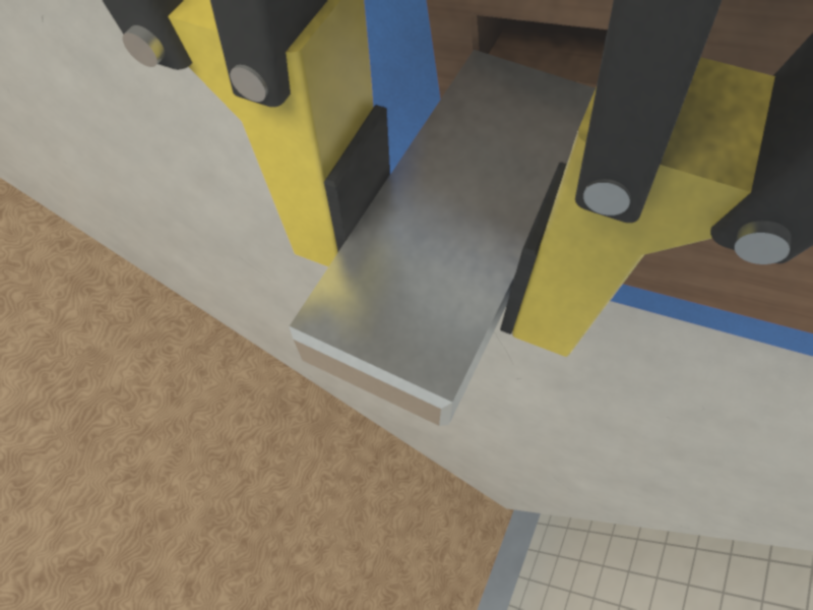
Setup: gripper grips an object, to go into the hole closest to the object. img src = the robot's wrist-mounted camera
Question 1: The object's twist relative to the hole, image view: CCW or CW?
CW
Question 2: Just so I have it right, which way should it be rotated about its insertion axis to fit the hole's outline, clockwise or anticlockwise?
Anticlockwise
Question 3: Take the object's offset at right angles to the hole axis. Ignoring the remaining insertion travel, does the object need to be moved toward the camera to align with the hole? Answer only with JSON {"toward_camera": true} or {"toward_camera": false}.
{"toward_camera": true}
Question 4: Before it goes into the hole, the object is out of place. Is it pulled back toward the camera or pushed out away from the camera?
Pushed out
